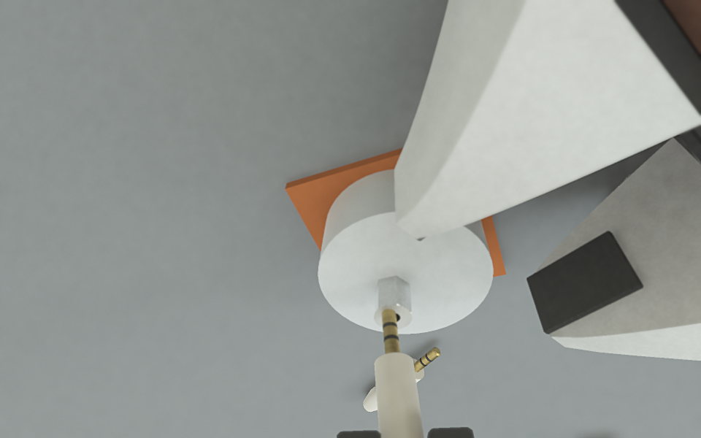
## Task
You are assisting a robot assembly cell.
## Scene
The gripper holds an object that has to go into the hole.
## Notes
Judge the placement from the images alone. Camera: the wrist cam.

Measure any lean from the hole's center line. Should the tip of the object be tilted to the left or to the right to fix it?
The tip should be tilted to the right.
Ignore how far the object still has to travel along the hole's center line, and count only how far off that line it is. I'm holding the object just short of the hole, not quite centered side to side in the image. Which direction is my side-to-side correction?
Rightward.
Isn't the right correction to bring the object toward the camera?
No
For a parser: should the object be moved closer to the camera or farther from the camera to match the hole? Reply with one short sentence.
It should be moved farther from the camera.
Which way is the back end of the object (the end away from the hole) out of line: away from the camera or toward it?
Away from the camera
